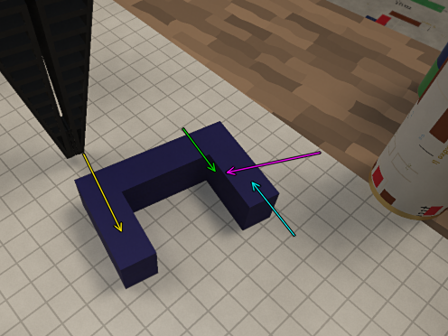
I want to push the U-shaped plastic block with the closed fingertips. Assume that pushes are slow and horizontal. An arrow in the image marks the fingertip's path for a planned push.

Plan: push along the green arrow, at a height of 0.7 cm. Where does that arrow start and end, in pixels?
From (183, 128) to (214, 170)

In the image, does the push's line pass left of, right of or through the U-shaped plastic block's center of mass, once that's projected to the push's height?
Right of it

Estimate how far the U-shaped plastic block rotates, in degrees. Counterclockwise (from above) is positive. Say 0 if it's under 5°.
-22
